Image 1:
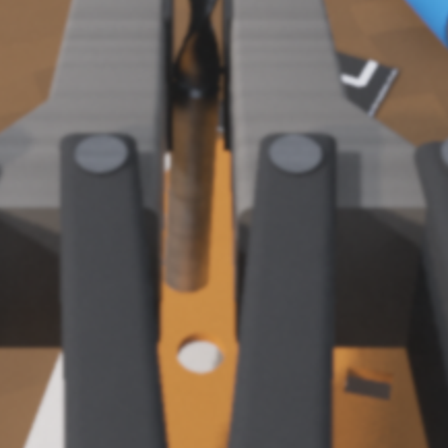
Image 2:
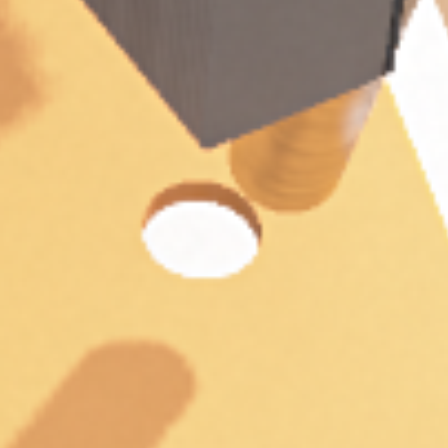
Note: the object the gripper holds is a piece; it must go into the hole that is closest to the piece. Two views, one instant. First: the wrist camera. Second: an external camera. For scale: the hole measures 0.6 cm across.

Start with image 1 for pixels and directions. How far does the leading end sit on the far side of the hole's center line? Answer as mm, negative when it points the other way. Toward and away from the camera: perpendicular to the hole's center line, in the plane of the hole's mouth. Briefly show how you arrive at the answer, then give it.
Image 1: leading end at (186, 282), hole at (201, 352)
Image 2: leading end at (283, 164), hole at (201, 229)
Let g be the gap along the axis, d the offset away from image 1's camera, and s the offset to the right in image 1
s ≈ -1.8 mm
In image 1 it looks 8.1 mm out along the axis: 0.62 g + 0.78 d + 0.01 s = 8.1
In image 2 it looks 3.6 mm out along the axis: 0.58 g - 0.66 d - 0.48 s = 3.6
Solving: g = 8.7 mm, d = 3.5 mm
=> 3.5
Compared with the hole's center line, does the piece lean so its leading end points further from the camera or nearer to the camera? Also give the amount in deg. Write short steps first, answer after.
If it were straight, the piece would be seen about 41° from end-on
It's seen about 55° from end-on
Its back end leans 55 - 41 = 14° further from the camera, so its leading end points nearer to the camera
=> nearer, 14°
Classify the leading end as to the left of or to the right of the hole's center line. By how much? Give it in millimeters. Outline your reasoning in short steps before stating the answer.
Leading end at (186, 282), hole at (201, 352)
Gap along the axis ≈ 8.7 mm
Pushed straight in, it lands at (186, 329)
Its miss has a component of 14.5 px to the left
Scale that way ≈ 7.95 px/mm
Offset = 14.5 / 7.95 = 1.8 mm
=> left, 1.8 mm
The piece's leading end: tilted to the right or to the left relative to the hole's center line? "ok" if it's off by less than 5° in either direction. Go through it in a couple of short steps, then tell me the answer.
Leading end at (186, 282)
30 mm back along its center line: (197, 62)
If it were straight, that would be at (184, 97)
The difference has a component of 12.9 px to the right
At about 8.88 px/mm, that's 12.9 / 8.88 = 1.5 mm
Its back end leans asin(1.5 / 30) = 3° that way, so its leading end points to the left
=> ok
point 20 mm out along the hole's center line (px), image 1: (201, 239)
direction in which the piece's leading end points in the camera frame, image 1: [-0.05, 0.93, 0.36]
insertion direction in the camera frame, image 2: [0.01, 0.61, 0.79]
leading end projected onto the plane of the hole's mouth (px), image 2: (268, 267)
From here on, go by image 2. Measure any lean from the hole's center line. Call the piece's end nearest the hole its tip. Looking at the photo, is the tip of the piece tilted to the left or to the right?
To the left.
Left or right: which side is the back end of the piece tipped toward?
Right
